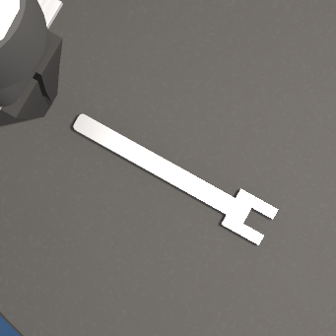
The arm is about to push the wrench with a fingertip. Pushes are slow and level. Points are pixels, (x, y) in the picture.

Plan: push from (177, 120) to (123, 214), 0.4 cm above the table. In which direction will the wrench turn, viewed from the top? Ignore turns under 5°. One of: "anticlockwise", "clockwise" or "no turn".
anticlockwise

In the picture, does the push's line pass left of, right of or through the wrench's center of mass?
Left of it

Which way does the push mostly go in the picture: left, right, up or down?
down
